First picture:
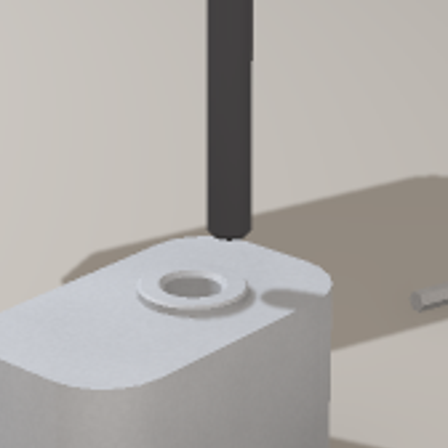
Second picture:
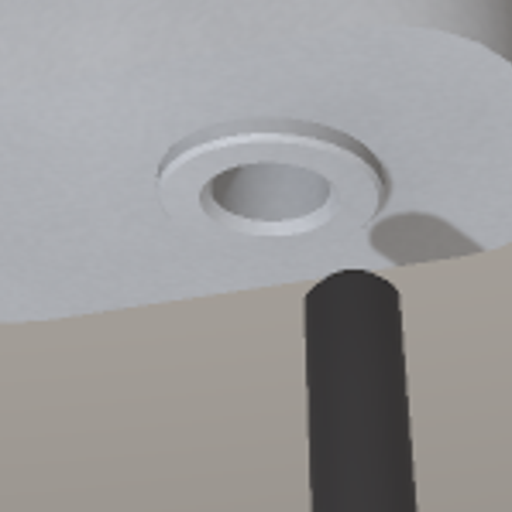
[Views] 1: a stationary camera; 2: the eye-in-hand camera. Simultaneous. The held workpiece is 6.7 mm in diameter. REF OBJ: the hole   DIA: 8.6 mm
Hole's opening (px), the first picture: [192, 283]
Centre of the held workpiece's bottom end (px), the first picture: [229, 236]
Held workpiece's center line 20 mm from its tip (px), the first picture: [229, 103]
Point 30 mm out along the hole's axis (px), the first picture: [192, 89]
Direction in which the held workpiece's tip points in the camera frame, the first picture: [0.01, 0.98, 0.19]
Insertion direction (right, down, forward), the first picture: [0.01, 0.96, 0.28]
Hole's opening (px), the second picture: [270, 200]
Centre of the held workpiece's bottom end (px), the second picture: [351, 288]
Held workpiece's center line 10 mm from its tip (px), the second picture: [359, 423]
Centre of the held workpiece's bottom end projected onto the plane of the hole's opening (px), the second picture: [351, 204]
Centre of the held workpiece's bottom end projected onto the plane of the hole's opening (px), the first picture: [228, 276]
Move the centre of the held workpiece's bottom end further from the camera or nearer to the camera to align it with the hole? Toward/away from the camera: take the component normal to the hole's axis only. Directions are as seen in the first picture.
Nearer
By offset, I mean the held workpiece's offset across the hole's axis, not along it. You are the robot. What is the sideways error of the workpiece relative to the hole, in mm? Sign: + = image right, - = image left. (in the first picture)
+5.3 mm
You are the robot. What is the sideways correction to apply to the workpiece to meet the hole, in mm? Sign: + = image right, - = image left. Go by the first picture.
-5.3 mm
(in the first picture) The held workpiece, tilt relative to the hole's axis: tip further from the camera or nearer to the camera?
Nearer
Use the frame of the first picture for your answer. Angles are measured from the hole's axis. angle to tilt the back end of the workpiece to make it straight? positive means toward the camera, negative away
+6°
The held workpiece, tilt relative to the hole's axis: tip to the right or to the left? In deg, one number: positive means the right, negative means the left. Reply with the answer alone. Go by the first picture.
0
